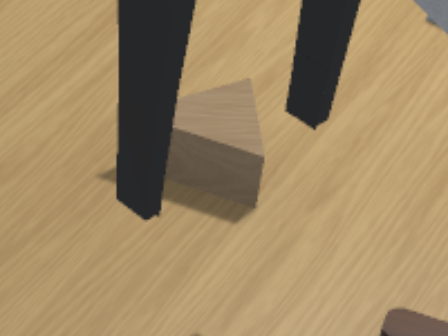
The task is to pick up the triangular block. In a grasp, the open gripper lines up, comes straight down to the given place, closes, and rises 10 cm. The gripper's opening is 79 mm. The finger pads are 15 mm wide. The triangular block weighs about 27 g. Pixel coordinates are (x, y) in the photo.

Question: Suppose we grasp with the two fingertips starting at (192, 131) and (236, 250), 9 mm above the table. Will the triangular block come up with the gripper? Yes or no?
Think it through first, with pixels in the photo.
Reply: Way in: a finger hits the triangular block at (183, 96).
Answer: No
